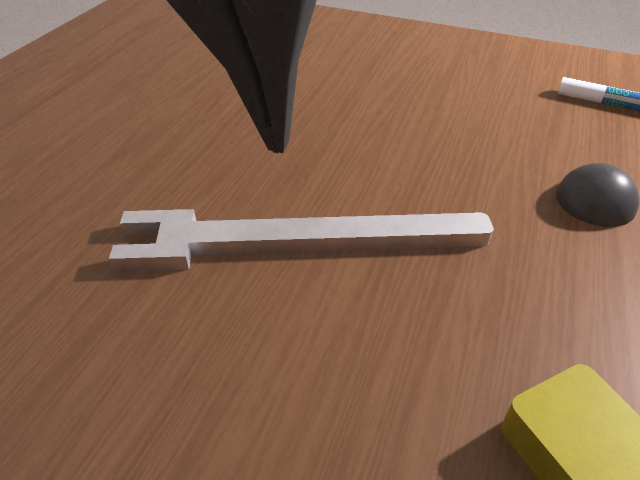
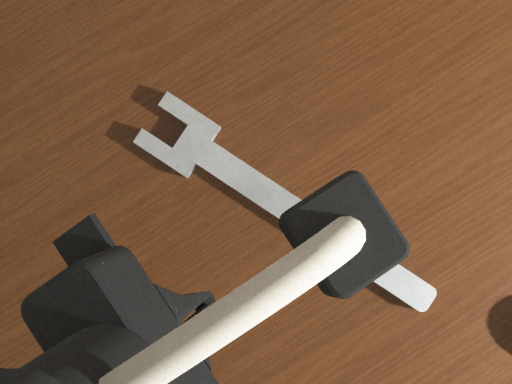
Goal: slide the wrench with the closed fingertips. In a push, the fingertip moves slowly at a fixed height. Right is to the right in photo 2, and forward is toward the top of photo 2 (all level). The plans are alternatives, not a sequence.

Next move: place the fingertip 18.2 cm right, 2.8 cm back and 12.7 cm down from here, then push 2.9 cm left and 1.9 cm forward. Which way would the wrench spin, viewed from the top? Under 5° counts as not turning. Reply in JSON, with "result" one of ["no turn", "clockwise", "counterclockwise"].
{"result": "no turn"}

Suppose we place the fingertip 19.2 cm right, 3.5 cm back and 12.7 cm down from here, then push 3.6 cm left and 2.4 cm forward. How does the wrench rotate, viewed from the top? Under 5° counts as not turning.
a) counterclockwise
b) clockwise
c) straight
c

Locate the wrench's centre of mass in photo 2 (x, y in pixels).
(276, 200)

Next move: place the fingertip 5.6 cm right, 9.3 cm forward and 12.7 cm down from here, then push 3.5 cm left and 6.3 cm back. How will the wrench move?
It slides, and turns counterclockwise by about 20° (seen from above).

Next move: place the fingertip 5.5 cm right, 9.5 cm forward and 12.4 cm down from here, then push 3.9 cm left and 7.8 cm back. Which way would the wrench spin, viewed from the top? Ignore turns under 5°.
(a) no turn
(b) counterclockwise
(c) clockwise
b

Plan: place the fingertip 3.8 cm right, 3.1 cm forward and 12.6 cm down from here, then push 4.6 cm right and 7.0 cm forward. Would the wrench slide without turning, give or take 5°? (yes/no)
no
